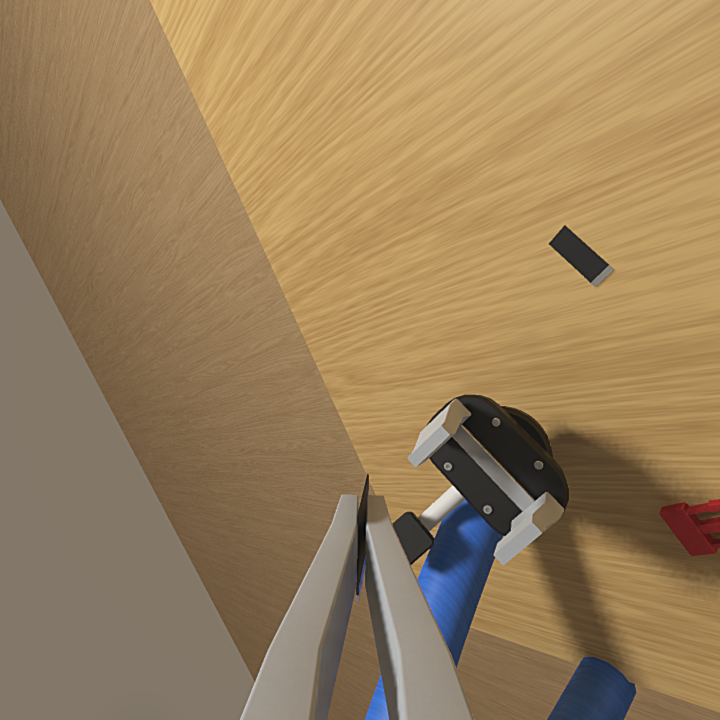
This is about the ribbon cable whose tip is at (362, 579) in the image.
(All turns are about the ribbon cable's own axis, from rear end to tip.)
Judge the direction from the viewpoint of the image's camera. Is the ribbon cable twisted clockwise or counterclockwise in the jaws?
clockwise

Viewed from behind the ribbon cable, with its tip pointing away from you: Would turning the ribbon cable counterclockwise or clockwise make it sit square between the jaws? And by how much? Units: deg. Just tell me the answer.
10° counterclockwise

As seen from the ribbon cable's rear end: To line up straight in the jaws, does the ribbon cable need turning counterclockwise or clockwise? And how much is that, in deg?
10° counterclockwise
